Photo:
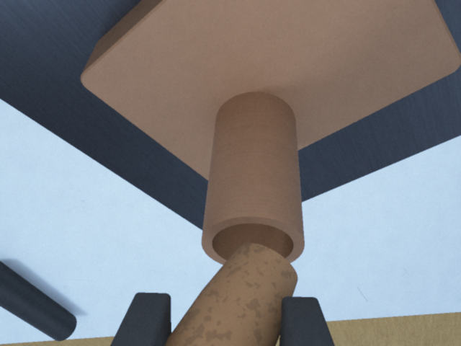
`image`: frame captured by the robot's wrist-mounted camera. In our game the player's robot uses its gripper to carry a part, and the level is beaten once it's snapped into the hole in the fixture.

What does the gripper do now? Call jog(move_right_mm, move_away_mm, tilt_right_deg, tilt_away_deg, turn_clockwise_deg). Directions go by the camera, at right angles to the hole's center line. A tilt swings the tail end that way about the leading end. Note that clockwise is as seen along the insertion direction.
jog(-4.1, 0.5, 26, 2, 0)
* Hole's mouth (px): [252, 246]
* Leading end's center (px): [266, 265]
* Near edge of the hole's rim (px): [252, 223]
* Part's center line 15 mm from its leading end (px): [241, 311]
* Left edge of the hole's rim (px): [212, 245]
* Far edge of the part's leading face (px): [265, 281]
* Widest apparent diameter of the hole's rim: 81 px
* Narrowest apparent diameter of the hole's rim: 42 px
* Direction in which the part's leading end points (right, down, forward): [0.49, -0.65, 0.58]
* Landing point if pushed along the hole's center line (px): [266, 245]
